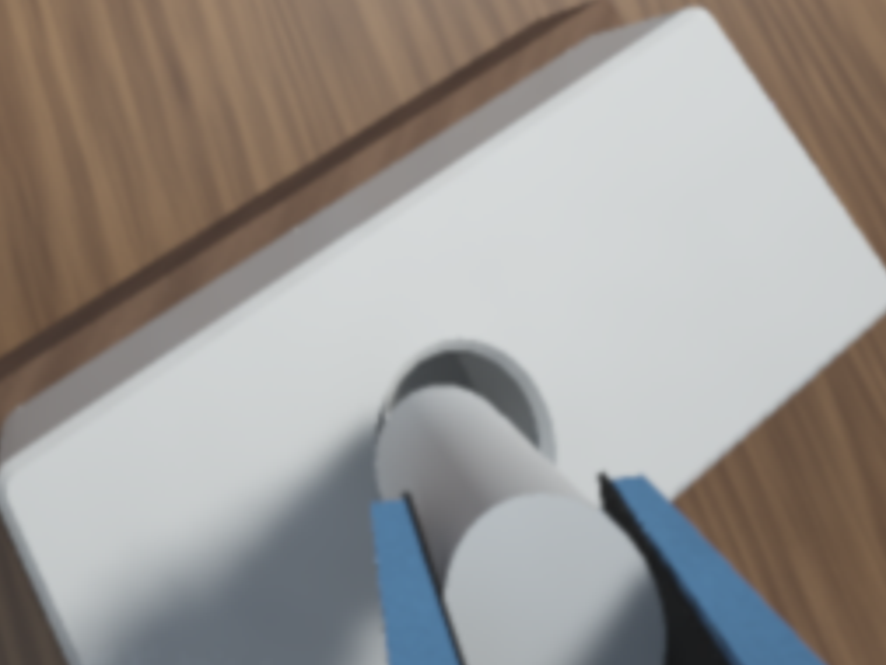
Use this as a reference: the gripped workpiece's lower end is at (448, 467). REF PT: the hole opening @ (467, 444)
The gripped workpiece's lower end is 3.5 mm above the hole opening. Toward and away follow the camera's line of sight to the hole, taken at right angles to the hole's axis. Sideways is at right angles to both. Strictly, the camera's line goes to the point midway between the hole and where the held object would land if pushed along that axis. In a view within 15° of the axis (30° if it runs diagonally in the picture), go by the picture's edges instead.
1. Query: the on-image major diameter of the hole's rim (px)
193

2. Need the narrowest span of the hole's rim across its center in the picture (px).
157

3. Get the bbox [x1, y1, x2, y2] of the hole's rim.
[387, 351, 545, 542]

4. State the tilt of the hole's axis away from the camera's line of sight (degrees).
26

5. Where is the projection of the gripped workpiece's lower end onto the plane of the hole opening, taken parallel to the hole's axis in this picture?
(436, 459)

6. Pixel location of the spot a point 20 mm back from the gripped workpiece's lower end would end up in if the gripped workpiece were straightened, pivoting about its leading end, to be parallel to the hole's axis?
(529, 520)

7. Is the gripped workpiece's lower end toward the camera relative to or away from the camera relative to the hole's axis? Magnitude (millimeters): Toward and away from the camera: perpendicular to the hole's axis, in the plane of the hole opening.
3 mm toward

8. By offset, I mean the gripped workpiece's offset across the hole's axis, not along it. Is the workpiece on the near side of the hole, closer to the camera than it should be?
Yes

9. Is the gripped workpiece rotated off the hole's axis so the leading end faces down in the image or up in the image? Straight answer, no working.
up

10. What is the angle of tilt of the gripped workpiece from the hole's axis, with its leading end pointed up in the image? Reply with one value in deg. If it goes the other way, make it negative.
7

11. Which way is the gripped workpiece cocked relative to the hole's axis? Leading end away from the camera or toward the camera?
away
